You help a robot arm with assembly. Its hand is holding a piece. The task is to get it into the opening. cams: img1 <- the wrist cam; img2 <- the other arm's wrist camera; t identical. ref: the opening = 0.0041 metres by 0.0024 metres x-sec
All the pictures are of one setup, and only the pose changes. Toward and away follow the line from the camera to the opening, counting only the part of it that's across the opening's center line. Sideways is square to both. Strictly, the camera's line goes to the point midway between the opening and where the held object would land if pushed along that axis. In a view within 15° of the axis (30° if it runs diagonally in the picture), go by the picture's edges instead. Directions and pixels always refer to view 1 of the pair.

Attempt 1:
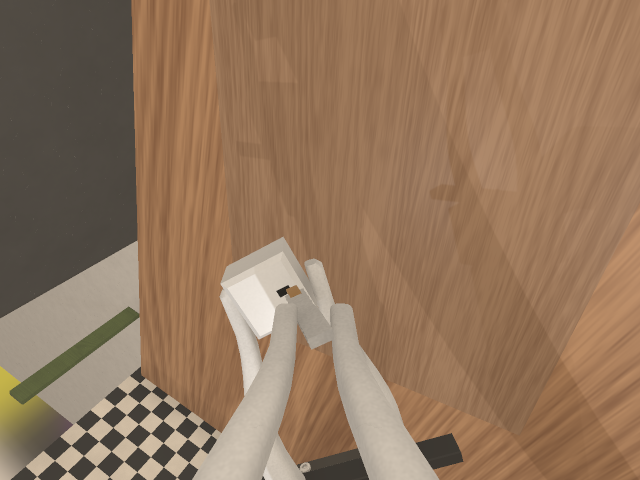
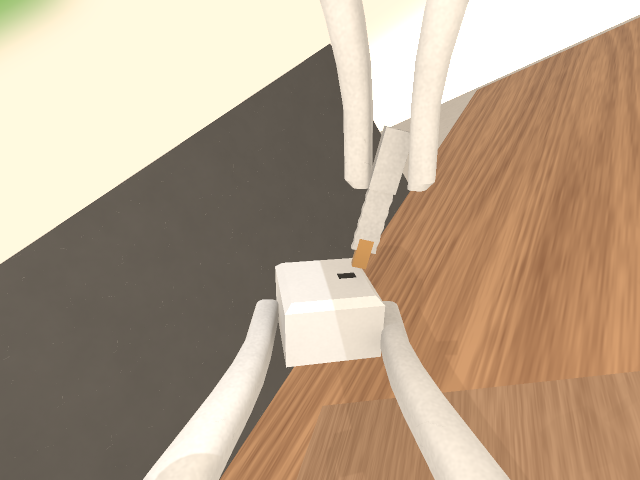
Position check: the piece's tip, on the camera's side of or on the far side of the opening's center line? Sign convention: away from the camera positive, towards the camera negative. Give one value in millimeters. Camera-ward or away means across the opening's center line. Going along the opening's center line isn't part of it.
-1.7

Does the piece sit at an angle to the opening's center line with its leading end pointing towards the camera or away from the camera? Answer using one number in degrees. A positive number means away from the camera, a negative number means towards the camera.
+6
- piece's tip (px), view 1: (292, 289)
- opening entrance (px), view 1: (284, 291)

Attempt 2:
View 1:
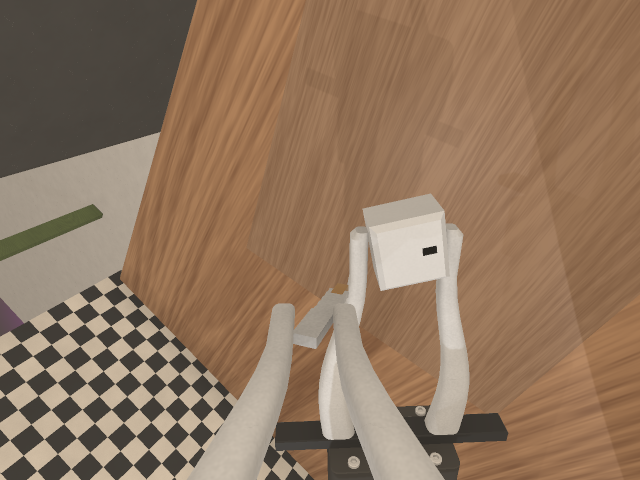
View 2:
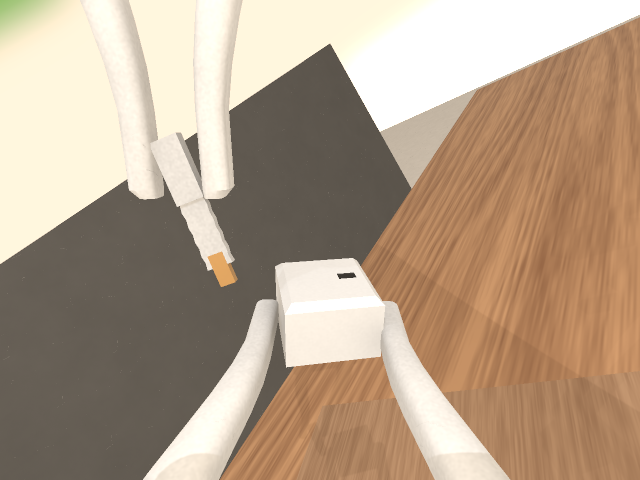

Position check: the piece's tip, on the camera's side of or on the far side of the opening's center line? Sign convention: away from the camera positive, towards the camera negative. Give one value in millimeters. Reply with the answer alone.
+0.3

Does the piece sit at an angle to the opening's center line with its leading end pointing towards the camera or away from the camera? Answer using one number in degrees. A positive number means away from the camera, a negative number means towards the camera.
+18
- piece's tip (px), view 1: (343, 286)
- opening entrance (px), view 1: (429, 250)

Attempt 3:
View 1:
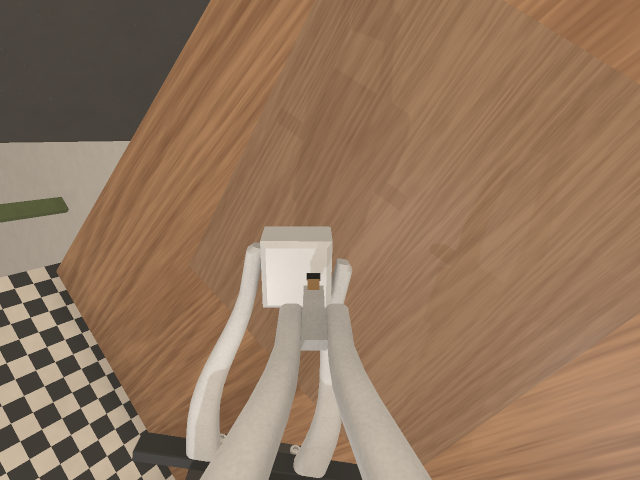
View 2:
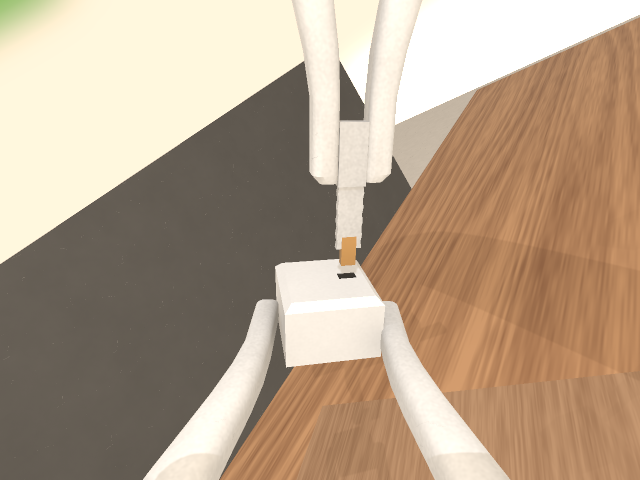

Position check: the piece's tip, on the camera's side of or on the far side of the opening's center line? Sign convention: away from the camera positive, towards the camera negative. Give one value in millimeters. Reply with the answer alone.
0.0

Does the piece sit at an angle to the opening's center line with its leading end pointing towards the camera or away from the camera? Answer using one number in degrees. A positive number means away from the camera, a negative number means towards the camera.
0
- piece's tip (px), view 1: (313, 281)
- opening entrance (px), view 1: (313, 276)

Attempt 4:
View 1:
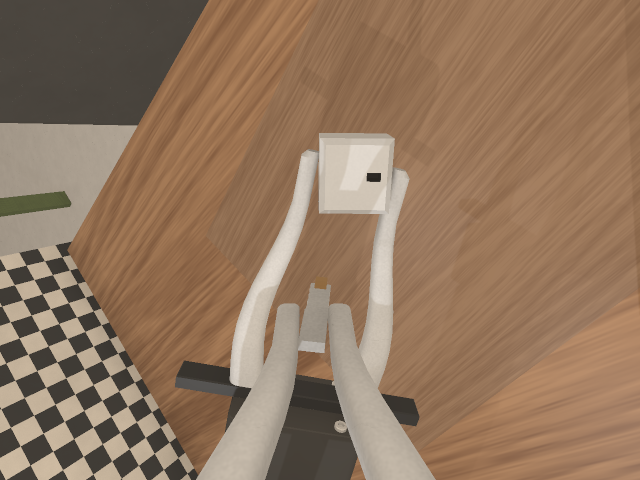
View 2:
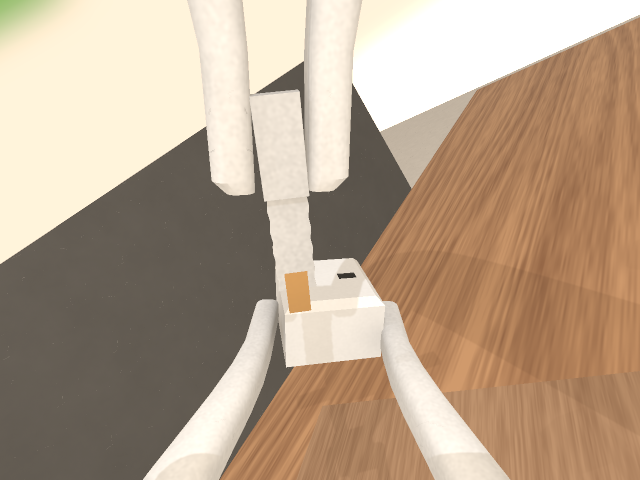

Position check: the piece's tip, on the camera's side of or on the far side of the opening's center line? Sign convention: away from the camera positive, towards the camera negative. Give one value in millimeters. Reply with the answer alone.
+24.7

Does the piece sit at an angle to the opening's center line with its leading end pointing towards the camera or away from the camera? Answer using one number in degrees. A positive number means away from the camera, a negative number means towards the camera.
0
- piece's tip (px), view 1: (321, 279)
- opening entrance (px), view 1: (373, 177)

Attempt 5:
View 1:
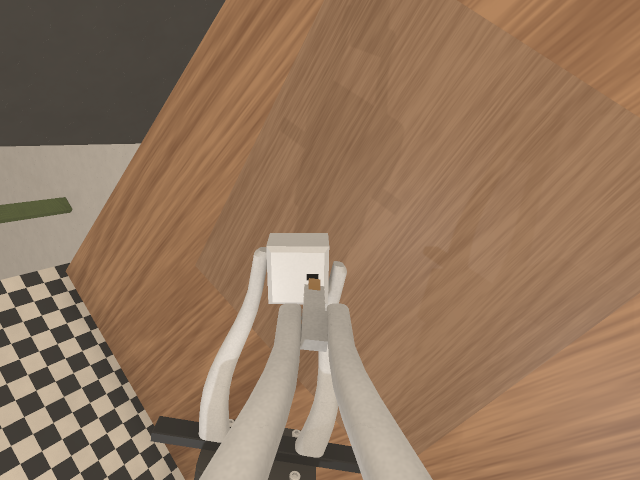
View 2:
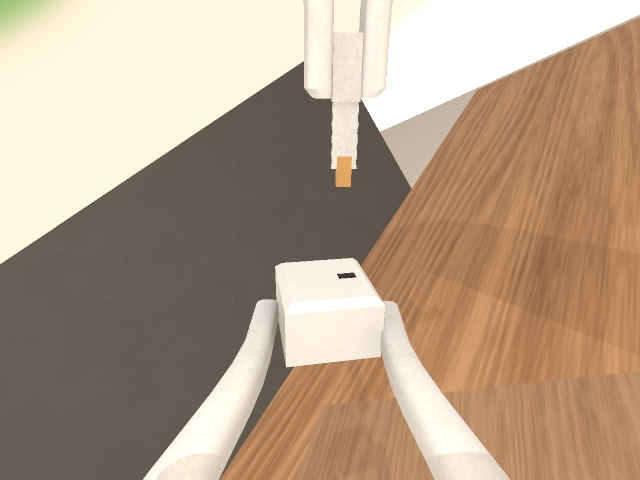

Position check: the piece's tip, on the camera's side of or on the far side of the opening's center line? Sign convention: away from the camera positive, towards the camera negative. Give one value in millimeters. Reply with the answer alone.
-8.6

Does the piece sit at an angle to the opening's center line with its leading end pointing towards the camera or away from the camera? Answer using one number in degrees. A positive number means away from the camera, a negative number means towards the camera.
0
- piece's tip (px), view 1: (314, 281)
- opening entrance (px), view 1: (312, 277)
